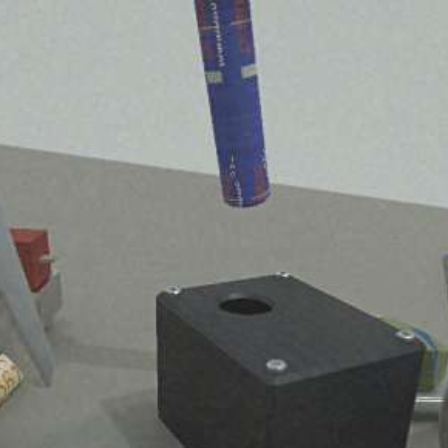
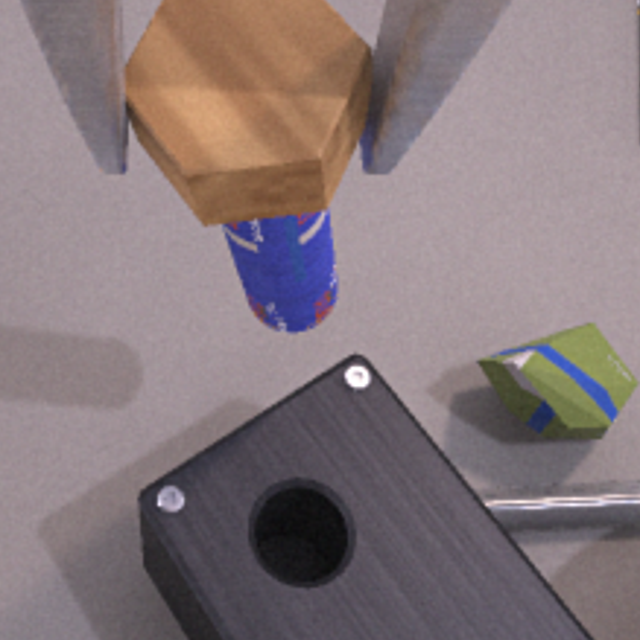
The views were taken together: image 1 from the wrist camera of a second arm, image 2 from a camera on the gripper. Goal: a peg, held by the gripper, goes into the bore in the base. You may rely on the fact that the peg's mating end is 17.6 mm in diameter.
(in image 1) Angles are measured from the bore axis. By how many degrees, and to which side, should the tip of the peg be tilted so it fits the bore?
10° to the left
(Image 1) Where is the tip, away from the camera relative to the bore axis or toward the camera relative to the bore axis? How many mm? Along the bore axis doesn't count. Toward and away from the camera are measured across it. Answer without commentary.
Away, 38 mm
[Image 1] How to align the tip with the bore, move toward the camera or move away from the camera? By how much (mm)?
Toward, 38 mm
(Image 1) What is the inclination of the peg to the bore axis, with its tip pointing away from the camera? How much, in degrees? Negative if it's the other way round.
7
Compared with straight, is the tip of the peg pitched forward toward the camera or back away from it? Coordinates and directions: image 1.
The tip is pitched back away from the camera.
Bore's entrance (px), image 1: (245, 303)
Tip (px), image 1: (247, 201)
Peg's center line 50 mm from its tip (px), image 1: (228, 53)
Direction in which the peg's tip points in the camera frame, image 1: [0.15, 0.83, 0.54]
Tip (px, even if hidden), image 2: (292, 291)
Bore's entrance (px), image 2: (302, 531)
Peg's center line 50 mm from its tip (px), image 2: (267, 183)
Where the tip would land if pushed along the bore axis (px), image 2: (281, 348)
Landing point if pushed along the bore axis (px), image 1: (243, 269)
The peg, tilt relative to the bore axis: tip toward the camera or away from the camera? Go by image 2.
Away
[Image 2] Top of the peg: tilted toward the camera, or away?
Toward
